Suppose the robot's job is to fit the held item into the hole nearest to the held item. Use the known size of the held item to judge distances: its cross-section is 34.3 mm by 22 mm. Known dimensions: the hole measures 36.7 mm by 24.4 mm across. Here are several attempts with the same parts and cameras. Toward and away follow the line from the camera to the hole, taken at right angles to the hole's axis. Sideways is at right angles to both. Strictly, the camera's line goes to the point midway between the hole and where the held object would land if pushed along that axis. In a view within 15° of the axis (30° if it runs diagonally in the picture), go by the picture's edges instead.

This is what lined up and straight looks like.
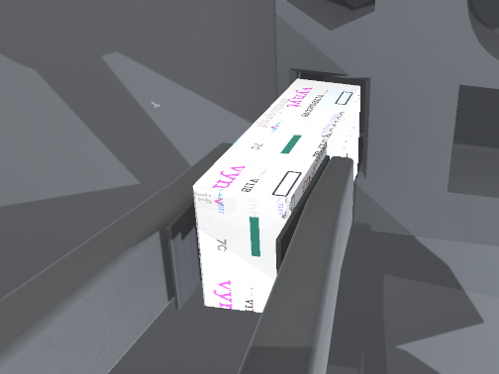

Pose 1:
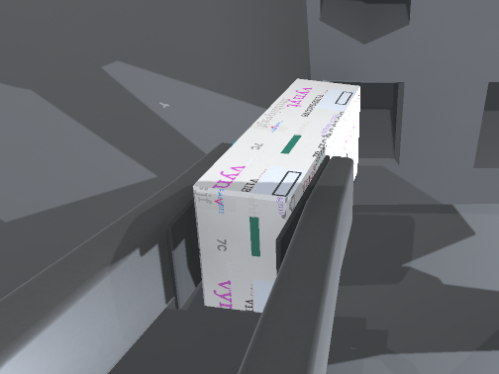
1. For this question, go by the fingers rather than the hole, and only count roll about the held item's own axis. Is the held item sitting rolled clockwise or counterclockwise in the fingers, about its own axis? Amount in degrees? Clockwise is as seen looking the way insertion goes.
0.0°
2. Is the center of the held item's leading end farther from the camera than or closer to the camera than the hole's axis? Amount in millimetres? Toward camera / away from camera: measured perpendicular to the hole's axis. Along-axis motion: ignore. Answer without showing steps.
Closer, 3.5 mm
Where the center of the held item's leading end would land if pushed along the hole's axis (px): (330, 116)

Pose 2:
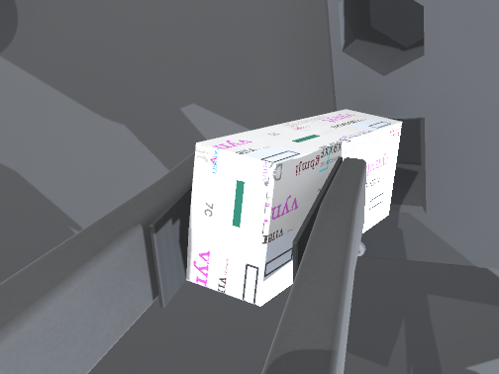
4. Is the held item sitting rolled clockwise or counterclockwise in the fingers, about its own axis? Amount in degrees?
Clockwise, 2.6°
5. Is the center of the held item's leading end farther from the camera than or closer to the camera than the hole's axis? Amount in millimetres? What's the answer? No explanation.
Closer, 2.1 mm
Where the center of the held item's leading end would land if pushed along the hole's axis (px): (373, 152)

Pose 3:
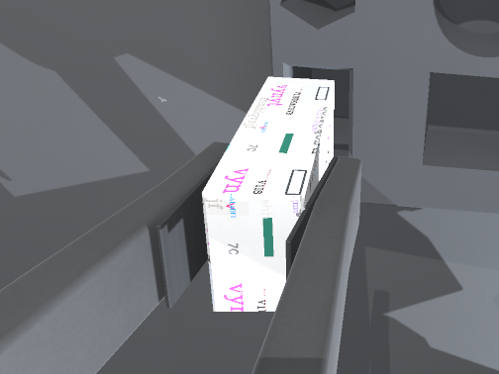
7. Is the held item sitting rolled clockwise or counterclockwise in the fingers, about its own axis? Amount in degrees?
Clockwise, 0.1°
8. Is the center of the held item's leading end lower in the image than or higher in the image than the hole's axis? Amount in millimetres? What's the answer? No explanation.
Higher, 9.3 mm
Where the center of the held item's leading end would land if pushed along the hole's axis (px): (323, 90)

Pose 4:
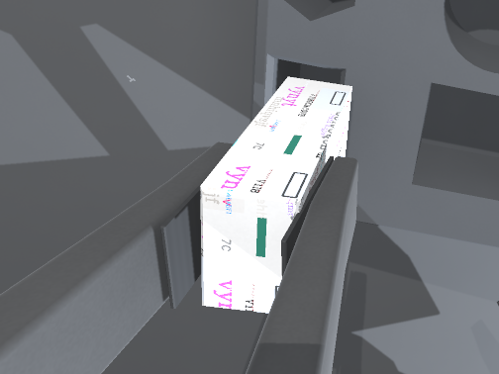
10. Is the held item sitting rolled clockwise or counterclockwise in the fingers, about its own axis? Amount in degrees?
Clockwise, 3.7°
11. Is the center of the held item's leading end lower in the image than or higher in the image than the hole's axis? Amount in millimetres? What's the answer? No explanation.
Lower, 1.4 mm
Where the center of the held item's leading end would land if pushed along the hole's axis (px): (323, 116)

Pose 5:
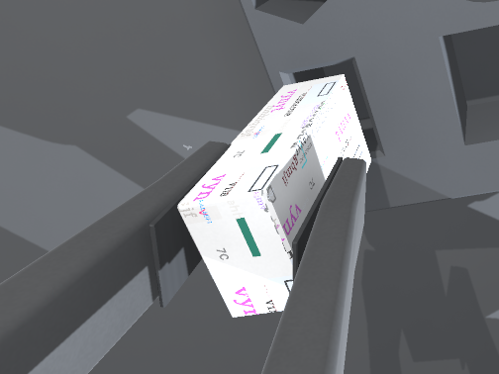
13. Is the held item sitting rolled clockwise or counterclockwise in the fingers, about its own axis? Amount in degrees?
Counterclockwise, 18.2°
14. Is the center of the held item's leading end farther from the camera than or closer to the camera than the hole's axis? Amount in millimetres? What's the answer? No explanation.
0.0 mm
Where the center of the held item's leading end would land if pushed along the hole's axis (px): (333, 115)

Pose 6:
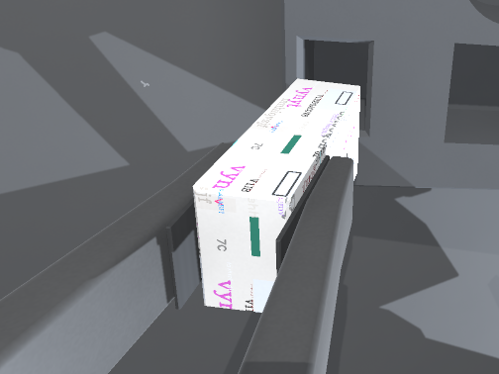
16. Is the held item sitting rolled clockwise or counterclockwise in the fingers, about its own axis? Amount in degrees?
0.0°
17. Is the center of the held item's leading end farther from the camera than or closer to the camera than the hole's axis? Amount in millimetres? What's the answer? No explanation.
Farther, 6.6 mm
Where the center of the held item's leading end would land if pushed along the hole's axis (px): (333, 104)

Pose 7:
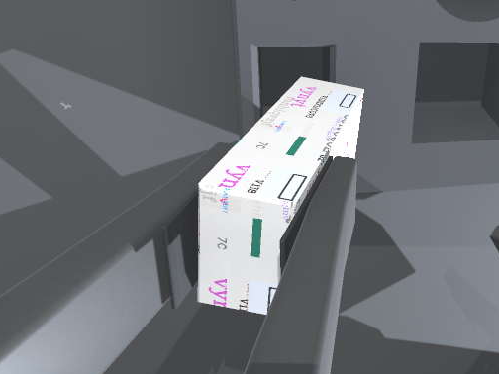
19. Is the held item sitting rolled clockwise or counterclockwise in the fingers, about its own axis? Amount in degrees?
Clockwise, 4.9°
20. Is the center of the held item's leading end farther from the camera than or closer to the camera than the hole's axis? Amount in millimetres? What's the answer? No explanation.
Farther, 8.6 mm
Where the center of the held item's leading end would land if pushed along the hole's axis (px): (326, 114)
